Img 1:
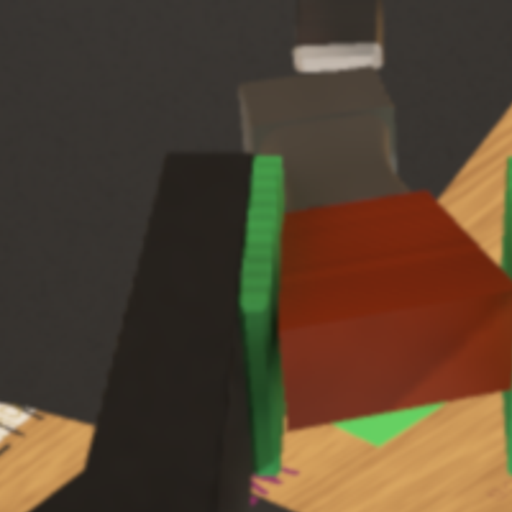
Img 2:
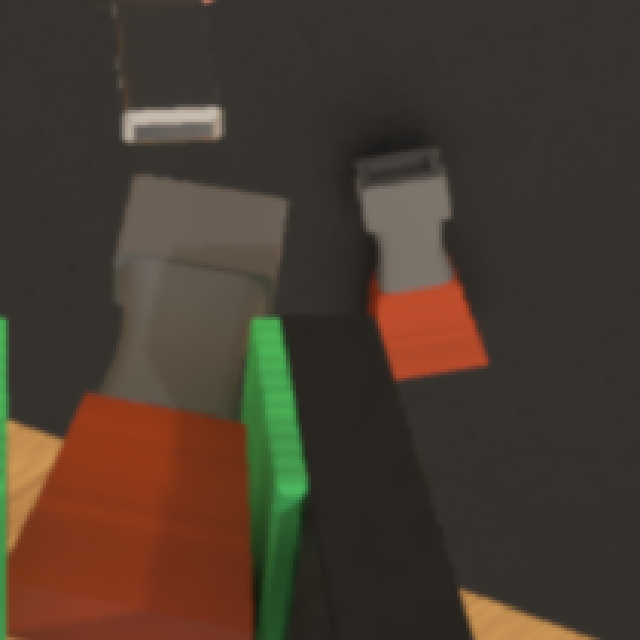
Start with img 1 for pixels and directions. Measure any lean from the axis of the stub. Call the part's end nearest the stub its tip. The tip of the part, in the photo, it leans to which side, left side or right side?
left

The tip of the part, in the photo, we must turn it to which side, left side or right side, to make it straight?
right

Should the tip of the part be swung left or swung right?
It should be swung right.

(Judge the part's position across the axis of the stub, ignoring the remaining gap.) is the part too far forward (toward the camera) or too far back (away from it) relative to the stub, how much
too far forward, 2.4 mm

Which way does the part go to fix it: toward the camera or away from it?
Away from the camera, 2.4 mm.

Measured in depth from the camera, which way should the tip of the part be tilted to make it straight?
Toward the camera

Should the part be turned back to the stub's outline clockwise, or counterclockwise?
counterclockwise

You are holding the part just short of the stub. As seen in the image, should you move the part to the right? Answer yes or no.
Yes
